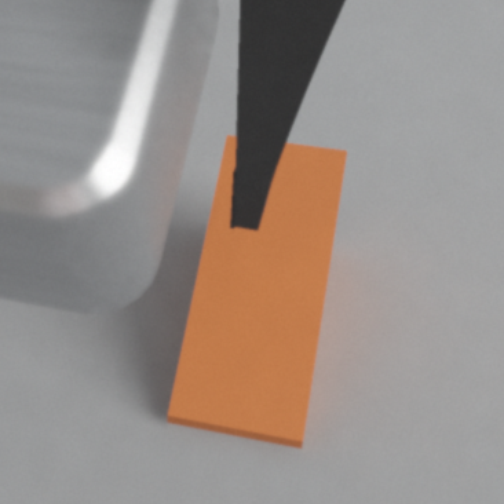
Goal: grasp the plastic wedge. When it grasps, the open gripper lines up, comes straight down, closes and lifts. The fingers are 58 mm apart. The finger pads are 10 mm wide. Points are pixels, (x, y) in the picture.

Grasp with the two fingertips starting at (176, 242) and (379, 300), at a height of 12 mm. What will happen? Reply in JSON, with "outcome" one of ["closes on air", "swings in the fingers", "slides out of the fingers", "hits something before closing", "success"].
{"outcome": "success"}
